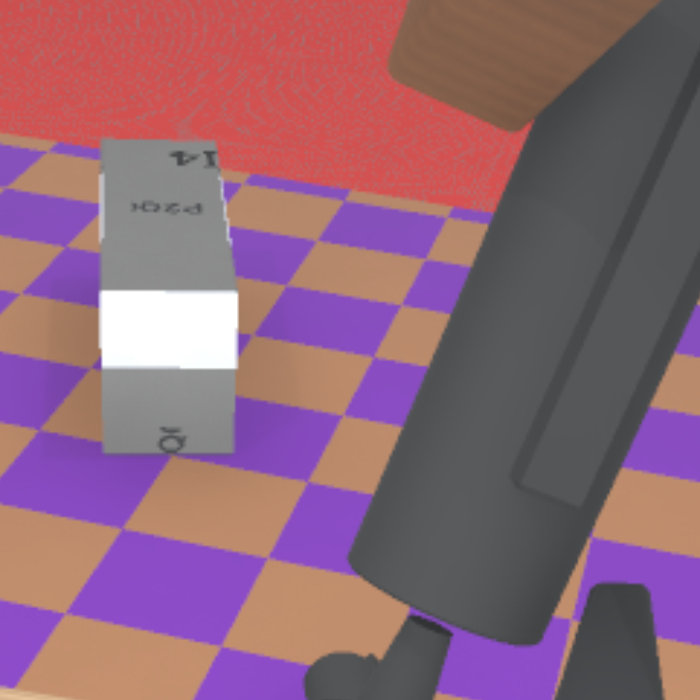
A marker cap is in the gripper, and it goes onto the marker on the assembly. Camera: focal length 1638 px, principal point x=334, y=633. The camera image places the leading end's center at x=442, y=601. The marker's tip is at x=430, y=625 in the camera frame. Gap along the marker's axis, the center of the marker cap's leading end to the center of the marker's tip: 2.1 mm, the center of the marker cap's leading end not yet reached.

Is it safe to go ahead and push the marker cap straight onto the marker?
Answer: Yes. It's lined up and straight, so guide it straight on.
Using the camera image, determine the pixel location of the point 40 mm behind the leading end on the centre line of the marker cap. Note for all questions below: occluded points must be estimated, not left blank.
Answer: x=678, y=71
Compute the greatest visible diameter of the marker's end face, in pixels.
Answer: 48 px
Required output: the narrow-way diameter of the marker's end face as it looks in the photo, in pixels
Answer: 9 px
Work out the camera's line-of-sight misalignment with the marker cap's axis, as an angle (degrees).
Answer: 80°
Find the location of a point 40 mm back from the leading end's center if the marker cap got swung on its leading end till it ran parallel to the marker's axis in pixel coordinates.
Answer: x=677, y=71
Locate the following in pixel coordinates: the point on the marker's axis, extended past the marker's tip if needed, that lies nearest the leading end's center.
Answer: x=441, y=600
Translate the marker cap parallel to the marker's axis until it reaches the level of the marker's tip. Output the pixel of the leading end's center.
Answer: x=431, y=626
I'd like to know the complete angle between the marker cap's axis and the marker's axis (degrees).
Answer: 0°
